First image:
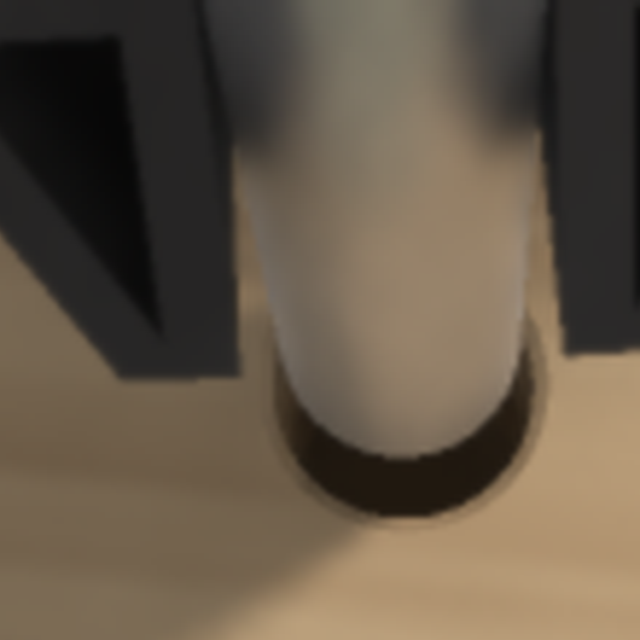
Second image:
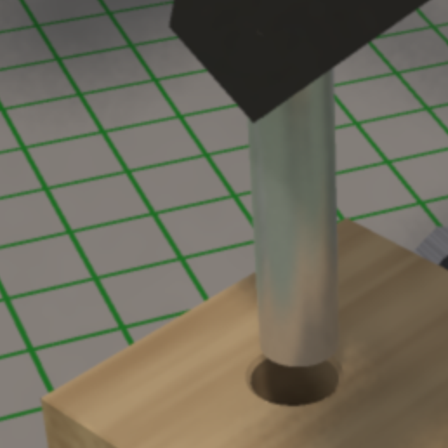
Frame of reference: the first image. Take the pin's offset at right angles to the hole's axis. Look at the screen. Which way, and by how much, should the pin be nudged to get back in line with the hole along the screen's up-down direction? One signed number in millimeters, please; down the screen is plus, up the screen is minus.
+0.9 mm
